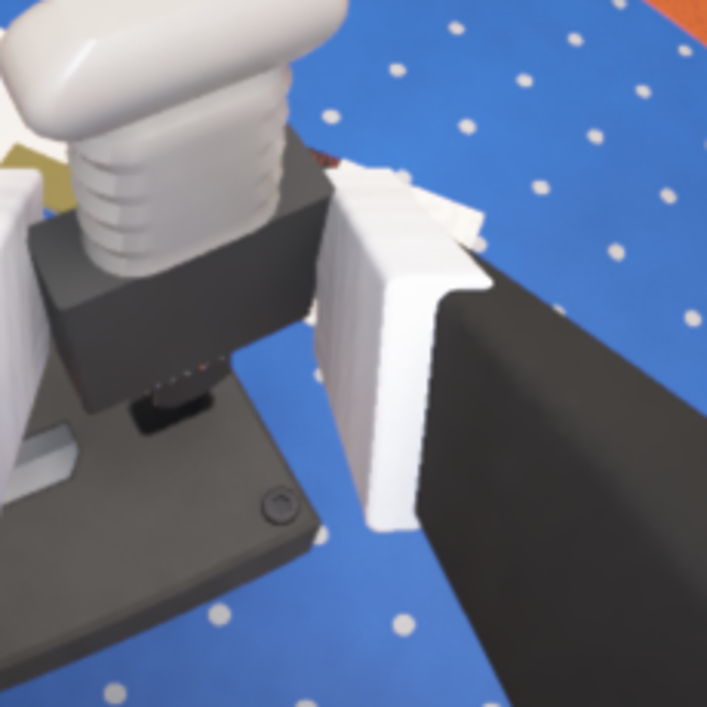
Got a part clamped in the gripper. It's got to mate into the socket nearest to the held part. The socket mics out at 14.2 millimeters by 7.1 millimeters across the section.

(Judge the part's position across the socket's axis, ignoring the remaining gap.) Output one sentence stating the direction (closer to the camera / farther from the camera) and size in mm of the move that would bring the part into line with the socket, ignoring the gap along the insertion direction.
Move it 8.5 mm farther from the camera.
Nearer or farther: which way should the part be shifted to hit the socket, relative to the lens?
Farther
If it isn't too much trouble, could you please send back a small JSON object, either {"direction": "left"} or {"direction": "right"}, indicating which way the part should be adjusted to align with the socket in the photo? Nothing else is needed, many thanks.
{"direction": "left"}
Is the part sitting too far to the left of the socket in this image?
No
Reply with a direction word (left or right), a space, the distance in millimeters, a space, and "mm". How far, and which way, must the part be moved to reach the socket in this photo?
left 2.8 mm
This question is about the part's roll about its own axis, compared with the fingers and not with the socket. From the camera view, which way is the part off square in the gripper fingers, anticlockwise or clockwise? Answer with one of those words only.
anticlockwise
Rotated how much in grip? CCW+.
+26.1°
